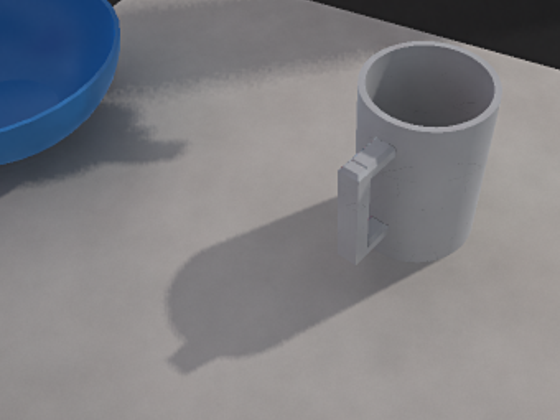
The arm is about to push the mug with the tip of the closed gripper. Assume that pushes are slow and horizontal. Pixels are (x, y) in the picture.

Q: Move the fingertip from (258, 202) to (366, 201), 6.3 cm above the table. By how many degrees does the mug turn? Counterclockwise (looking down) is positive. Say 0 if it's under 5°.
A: 20
